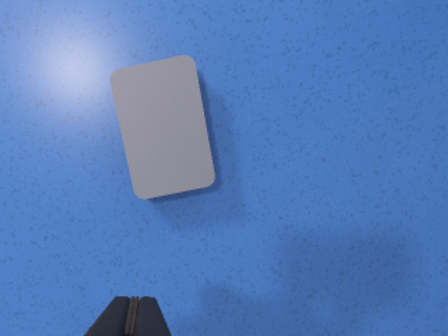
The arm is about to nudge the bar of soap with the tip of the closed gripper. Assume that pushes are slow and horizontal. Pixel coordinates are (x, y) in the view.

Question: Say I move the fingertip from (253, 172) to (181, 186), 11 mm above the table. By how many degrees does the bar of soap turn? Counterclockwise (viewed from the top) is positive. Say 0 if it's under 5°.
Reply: -27
